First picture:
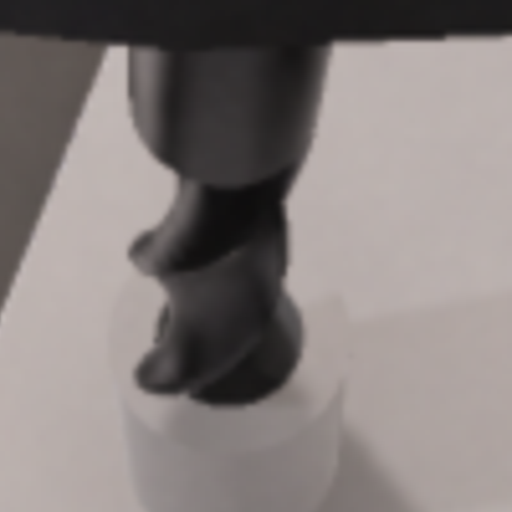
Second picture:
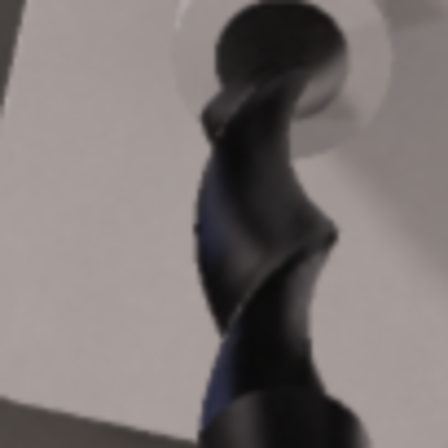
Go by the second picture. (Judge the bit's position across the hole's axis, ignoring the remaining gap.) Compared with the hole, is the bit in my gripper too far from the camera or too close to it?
It's too far from the camera.
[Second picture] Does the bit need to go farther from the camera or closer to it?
Closer to the camera, by 2.5 mm.
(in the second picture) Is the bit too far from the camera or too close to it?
Too far from the camera, by 2.5 mm.
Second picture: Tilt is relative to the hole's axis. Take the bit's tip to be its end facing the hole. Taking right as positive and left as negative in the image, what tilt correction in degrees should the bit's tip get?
3°
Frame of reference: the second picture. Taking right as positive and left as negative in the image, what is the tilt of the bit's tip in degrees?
-3°
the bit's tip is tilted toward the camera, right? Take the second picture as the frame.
yes
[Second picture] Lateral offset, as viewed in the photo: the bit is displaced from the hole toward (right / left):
Left
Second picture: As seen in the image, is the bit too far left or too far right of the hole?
Too far left
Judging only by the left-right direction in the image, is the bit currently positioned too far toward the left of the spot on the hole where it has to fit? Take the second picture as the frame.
Yes
